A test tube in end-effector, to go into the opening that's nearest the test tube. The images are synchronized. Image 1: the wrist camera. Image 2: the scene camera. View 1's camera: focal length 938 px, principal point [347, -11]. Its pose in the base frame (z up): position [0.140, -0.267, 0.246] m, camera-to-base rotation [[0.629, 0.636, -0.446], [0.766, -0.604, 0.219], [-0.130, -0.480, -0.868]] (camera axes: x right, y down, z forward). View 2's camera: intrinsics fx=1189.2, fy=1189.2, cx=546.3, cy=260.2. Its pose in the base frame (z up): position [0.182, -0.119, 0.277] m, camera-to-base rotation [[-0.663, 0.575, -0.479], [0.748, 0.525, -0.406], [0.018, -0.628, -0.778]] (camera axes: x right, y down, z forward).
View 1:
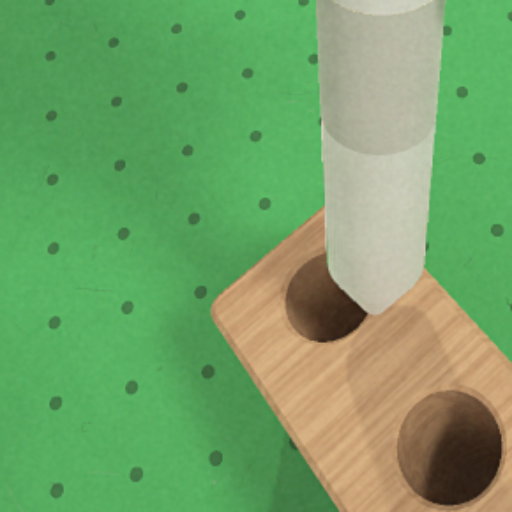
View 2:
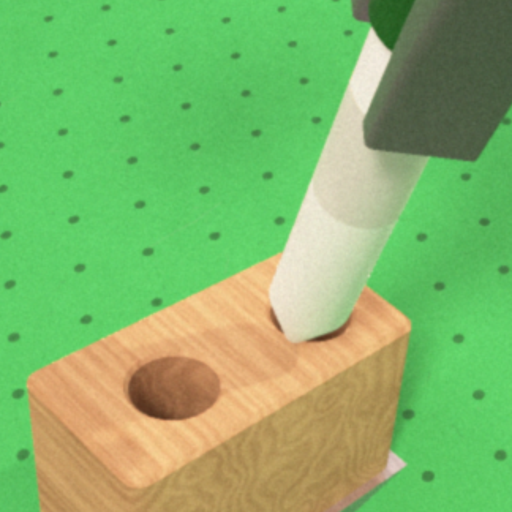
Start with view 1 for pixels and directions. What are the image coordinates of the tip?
[374, 304]
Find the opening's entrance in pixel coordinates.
[327, 293]
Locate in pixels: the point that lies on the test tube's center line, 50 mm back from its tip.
[377, 133]
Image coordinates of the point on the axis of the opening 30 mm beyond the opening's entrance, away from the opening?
[274, 225]
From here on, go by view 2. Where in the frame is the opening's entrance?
[311, 311]
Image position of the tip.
[295, 334]
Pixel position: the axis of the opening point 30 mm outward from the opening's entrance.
[321, 209]
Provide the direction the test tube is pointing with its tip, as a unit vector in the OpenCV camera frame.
[-0.38, 0.54, 0.76]
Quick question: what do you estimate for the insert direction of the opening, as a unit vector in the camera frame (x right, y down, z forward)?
[-0.20, 0.76, 0.62]
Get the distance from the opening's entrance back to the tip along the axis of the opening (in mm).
3 mm
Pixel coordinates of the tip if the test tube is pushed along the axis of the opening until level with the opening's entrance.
[294, 343]
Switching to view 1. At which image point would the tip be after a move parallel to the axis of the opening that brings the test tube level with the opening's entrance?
[378, 309]
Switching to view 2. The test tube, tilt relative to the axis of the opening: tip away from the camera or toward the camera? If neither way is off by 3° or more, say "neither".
away
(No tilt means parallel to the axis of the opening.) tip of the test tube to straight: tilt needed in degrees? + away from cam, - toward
-16°
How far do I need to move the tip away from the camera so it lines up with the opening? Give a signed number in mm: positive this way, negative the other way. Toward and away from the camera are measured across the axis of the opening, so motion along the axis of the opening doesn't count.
+11
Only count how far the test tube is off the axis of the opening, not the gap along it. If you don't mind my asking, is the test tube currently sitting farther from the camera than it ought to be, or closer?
closer
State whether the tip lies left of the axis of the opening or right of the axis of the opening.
left
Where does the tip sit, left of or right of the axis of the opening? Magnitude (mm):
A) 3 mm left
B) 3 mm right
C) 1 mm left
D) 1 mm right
A
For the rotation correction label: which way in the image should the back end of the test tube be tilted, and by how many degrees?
Left, 10°
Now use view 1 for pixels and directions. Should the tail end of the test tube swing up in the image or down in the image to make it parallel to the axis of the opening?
down
